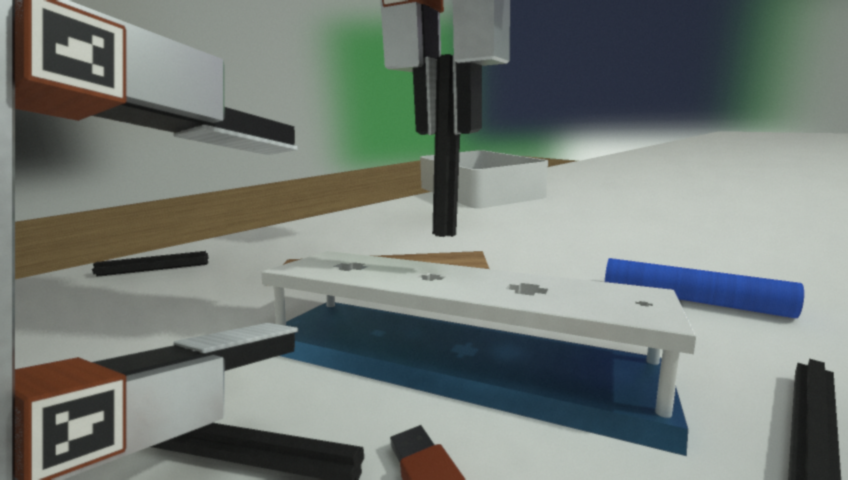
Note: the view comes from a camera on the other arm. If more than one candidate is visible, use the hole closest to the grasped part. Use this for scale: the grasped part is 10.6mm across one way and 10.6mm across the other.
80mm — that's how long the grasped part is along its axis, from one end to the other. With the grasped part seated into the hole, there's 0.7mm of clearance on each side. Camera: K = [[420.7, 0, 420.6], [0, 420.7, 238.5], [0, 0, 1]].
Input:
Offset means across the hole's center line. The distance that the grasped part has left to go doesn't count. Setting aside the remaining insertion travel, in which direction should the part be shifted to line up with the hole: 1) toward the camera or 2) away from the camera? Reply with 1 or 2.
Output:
1

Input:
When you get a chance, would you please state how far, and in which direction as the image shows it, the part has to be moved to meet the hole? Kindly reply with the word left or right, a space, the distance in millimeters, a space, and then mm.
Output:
left 6.1 mm

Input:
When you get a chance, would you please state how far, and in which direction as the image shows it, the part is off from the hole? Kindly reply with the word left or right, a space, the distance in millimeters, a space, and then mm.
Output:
right 6.1 mm
